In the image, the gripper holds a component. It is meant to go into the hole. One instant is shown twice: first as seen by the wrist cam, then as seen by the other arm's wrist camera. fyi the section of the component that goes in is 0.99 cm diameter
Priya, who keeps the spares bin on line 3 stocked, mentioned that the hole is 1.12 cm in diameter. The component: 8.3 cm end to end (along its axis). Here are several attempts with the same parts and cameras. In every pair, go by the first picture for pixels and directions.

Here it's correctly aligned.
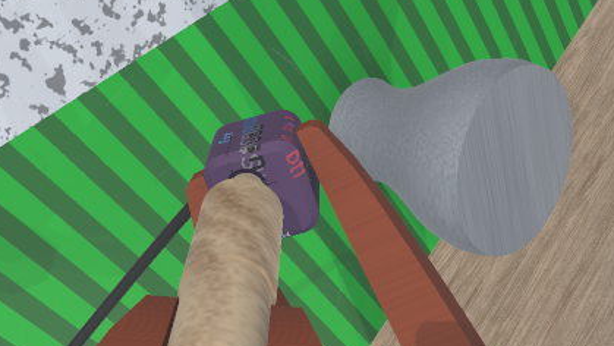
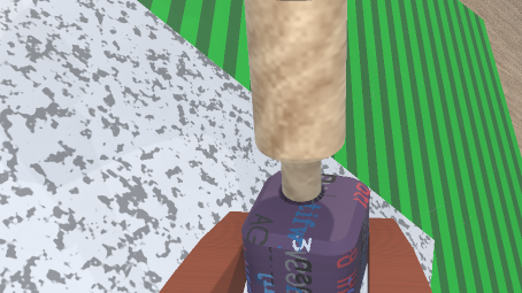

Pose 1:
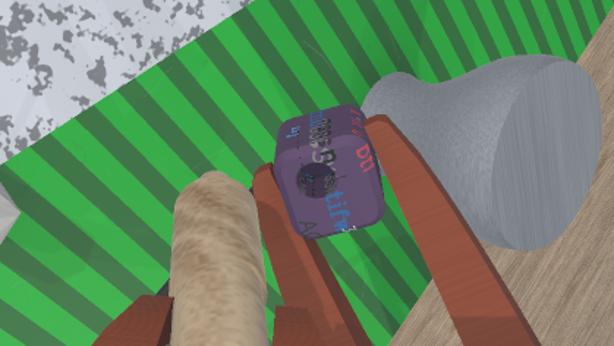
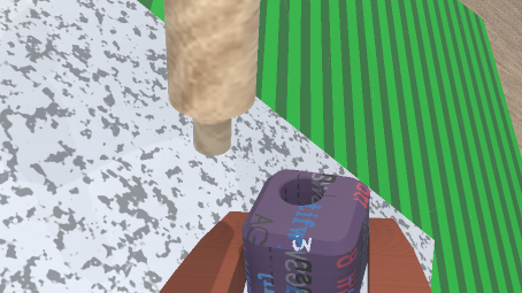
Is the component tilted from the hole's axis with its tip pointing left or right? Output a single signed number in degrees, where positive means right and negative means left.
-7

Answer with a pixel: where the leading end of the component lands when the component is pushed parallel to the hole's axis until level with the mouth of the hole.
(216, 178)

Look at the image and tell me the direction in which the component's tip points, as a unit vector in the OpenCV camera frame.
[-0.10, -0.48, 0.87]

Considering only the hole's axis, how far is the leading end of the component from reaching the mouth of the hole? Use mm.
4.5 mm

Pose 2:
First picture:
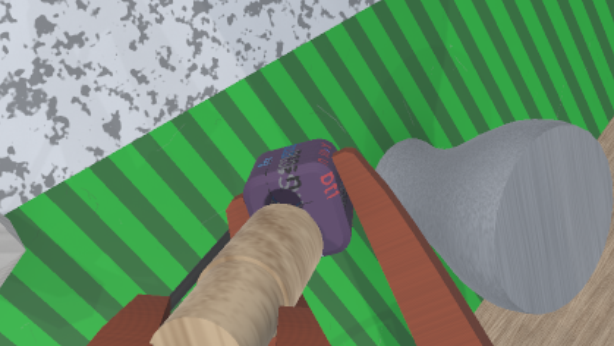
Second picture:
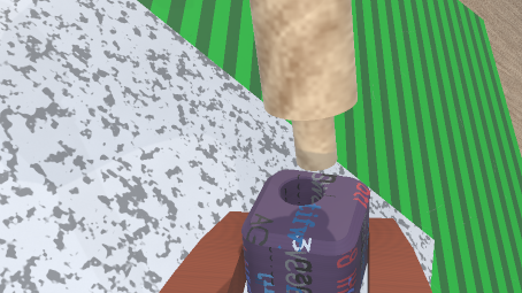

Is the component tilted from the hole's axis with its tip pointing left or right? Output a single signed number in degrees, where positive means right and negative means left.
+8

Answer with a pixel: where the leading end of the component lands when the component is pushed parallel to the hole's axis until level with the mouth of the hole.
(299, 209)

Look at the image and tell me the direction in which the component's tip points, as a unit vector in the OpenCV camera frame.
[0.22, -0.31, 0.93]

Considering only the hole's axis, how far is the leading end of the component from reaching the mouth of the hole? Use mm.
10.9 mm
